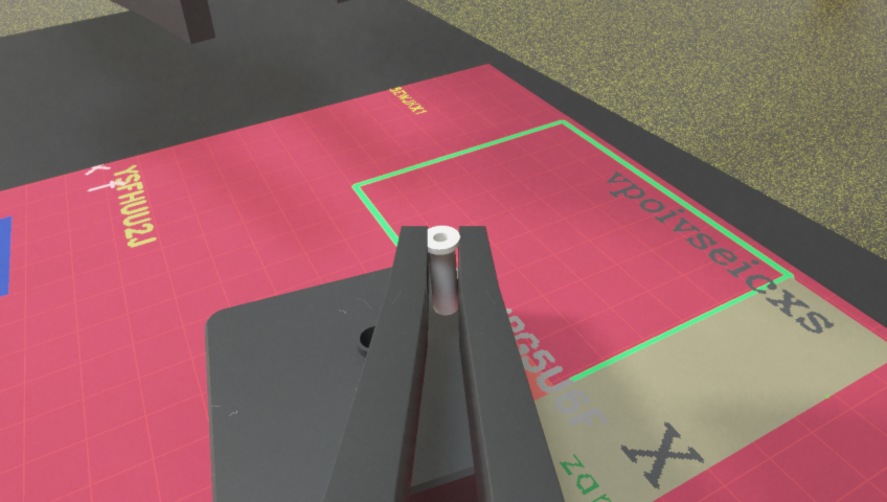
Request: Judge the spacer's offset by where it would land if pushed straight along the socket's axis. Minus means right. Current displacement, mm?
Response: -23.7 mm

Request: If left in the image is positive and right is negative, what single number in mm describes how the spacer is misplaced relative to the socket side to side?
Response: -23.7 mm
